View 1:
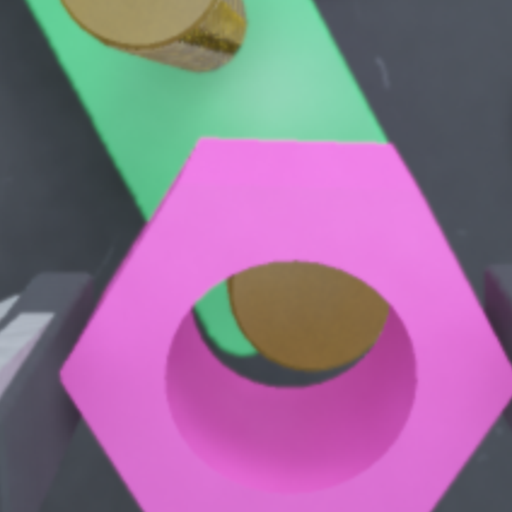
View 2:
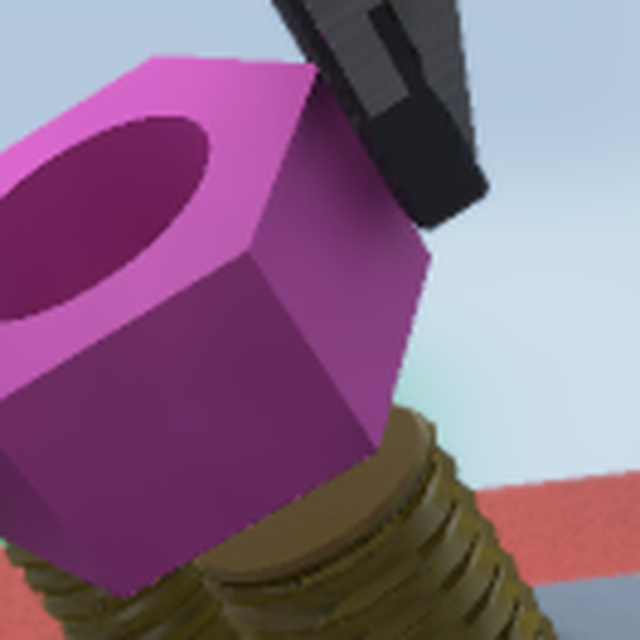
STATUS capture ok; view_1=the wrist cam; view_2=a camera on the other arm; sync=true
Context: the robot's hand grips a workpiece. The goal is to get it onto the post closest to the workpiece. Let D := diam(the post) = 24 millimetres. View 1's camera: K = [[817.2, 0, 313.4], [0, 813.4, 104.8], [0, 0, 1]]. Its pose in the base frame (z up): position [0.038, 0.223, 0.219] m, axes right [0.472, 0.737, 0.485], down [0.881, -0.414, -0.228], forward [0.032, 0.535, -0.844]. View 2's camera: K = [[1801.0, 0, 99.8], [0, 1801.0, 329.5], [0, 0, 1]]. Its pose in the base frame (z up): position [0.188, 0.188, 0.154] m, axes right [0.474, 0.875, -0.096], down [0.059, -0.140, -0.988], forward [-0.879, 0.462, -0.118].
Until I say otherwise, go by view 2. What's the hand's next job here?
Swing the workpiece's back end 9 degrees further from the camera, pivoting on its leading end. Shift the workpiece 3 mm to the right and 2 mm nearer to the camera. Then guide it straight on.
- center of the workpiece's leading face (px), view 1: (290, 295)
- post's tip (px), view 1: (314, 287)
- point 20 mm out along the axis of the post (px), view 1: (323, 330)
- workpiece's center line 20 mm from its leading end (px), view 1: (291, 377)
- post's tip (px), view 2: (304, 483)
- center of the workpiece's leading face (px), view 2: (202, 396)
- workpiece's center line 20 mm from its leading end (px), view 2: (77, 219)
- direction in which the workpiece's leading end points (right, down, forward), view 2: [0.52, 0.71, 0.47]
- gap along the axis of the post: 11 mm
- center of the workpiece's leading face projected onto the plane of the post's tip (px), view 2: (266, 495)
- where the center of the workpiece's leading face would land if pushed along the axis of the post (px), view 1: (288, 276)
